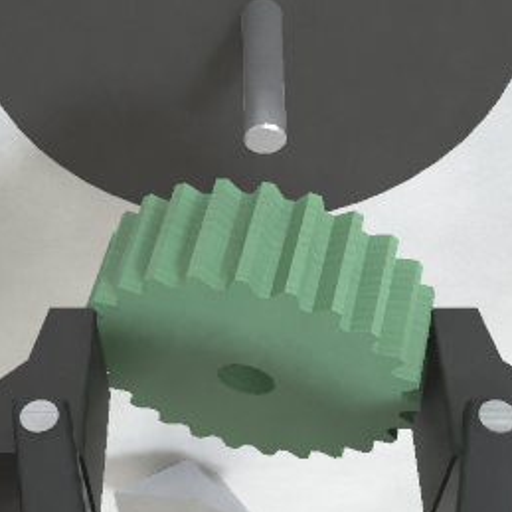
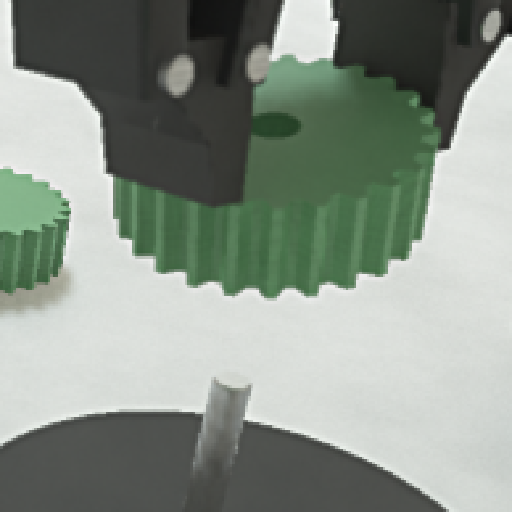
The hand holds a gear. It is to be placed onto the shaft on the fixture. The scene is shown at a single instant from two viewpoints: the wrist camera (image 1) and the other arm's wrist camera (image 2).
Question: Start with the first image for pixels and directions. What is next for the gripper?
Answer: Swing the gear's back end 14 degrees to the right, pivoting on its leading end. Shift the gear 1.0 mm away from the viewer. Then slide it straight on.
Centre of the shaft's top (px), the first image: (265, 141)
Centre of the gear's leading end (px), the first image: (269, 291)
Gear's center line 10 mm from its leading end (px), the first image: (253, 350)
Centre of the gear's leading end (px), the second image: (267, 212)
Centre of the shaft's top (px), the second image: (232, 379)
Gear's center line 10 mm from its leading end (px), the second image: (271, 154)
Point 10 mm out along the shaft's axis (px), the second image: (245, 325)
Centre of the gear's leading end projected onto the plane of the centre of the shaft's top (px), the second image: (228, 377)
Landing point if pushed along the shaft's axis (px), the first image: (265, 136)
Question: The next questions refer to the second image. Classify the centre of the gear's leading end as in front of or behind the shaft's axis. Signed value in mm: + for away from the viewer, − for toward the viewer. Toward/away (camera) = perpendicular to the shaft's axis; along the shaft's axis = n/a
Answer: 0.6
